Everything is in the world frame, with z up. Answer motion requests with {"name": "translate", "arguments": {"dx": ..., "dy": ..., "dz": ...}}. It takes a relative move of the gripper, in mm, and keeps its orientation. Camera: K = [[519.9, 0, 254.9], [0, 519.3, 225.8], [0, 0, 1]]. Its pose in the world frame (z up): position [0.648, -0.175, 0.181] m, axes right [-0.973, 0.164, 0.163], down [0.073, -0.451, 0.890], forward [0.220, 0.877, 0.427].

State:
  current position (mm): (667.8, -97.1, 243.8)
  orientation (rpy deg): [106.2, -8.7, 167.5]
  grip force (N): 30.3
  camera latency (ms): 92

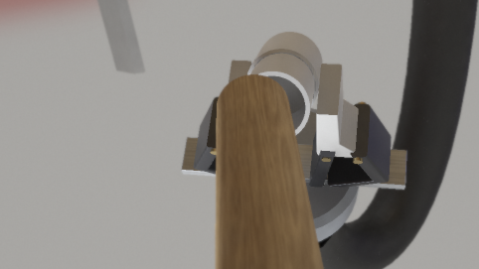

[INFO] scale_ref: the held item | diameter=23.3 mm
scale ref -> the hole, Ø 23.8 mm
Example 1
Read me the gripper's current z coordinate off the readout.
243.8 mm

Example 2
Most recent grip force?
30.3 N
